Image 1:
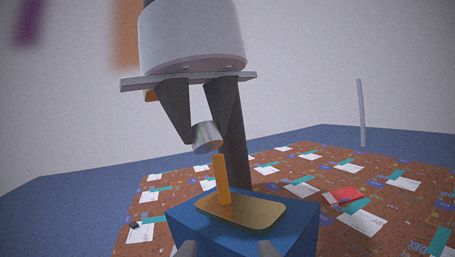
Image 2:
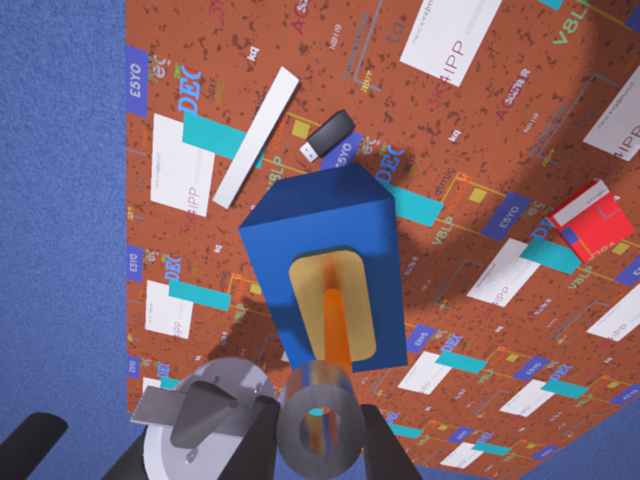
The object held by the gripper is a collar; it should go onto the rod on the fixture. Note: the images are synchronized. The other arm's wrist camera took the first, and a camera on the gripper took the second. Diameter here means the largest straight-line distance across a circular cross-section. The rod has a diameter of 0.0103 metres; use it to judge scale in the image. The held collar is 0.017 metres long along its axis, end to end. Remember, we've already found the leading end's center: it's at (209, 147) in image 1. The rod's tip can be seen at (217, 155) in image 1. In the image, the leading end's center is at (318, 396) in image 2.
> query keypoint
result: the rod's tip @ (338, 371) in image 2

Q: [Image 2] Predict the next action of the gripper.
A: Swing the collar's tail end 4° left and 31° to the far side, pivoting on its leading end. Move the collar 7.5 mm right and 1.6 mm to the near side. Then guide it straight on.
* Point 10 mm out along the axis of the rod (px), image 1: (215, 143)
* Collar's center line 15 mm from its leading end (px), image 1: (202, 131)
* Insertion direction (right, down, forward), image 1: [0.15, 0.98, 0.11]
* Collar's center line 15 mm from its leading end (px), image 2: (321, 425)
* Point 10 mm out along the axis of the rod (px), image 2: (340, 398)
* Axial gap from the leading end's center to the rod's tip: 8.2 mm
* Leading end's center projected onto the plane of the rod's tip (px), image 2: (318, 374)
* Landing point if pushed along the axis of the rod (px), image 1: (210, 158)
